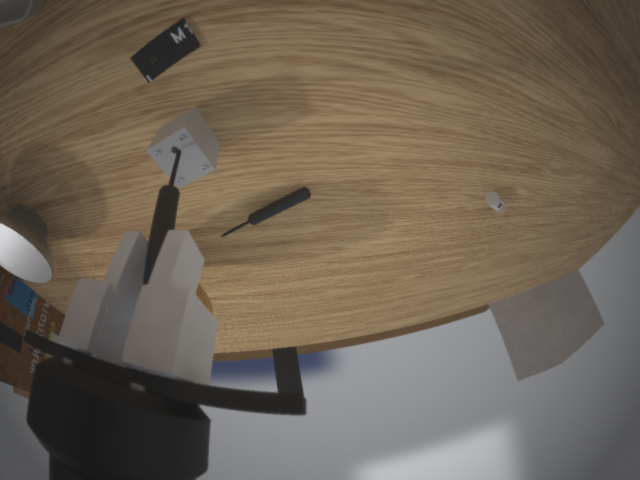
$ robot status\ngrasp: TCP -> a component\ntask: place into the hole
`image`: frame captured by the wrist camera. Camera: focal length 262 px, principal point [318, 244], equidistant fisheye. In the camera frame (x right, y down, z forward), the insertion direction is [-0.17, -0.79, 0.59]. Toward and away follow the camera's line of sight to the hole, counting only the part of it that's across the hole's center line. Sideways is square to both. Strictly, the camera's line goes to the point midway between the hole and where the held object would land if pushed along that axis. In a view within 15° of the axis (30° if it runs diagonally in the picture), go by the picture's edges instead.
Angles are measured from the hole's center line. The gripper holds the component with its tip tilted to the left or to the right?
The tip is tilted to the left.

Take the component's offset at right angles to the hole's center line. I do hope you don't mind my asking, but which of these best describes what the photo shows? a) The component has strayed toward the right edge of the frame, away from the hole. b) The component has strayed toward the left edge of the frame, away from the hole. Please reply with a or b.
a

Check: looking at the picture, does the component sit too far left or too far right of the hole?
Too far right

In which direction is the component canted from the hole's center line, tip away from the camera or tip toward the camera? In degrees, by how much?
Toward, 1°

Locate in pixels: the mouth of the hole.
[174, 150]

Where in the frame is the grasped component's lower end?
[180, 148]

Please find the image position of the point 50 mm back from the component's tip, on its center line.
[166, 206]

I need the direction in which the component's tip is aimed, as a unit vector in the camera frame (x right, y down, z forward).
[-0.22, -0.82, 0.53]

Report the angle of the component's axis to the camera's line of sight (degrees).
35°

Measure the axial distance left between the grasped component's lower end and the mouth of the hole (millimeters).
0.2 mm

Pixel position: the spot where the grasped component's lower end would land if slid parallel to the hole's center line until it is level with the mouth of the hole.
[180, 148]
